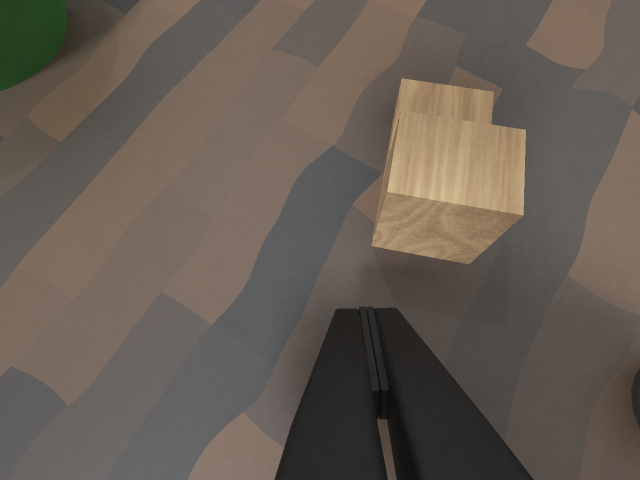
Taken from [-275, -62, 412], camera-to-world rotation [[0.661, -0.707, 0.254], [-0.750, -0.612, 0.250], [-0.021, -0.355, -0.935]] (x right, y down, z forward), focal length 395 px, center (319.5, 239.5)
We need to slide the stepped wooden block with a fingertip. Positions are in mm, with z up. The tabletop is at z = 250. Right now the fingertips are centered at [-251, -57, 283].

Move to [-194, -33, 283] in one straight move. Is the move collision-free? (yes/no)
no

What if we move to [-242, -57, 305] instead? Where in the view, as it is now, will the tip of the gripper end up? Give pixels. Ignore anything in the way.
[392, 282]

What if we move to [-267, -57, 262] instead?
[334, 361]

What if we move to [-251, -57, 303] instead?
[371, 307]

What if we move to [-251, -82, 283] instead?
[429, 373]

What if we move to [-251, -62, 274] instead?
[375, 334]
